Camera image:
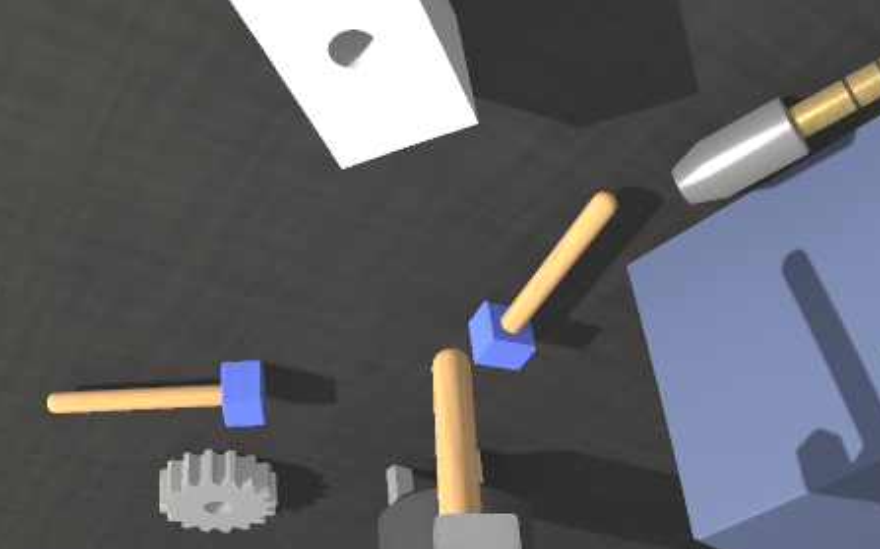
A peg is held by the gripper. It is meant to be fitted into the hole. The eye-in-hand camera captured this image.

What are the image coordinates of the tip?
(450, 353)

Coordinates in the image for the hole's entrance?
(352, 48)

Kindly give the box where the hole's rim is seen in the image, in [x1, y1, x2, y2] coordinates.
[328, 29, 377, 67]

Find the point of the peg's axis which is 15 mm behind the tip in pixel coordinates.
(456, 441)

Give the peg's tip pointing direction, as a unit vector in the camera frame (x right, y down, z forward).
[0.00, -0.79, 0.61]

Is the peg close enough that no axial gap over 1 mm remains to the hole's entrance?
no

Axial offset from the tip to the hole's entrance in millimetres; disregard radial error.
32.5 mm

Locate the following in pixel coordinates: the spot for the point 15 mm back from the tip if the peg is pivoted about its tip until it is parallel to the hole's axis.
(462, 448)

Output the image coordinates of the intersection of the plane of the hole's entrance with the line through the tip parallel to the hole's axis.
(427, 183)

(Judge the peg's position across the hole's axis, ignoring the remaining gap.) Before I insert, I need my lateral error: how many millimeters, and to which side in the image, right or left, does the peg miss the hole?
8.4 mm, right

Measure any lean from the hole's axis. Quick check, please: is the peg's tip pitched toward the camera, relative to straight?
No

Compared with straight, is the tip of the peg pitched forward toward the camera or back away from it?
The tip is pitched back away from the camera.

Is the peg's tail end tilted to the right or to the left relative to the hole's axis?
left

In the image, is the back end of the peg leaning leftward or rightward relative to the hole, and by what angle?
Leftward, 3°

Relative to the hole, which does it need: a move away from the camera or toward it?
toward

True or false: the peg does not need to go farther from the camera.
True
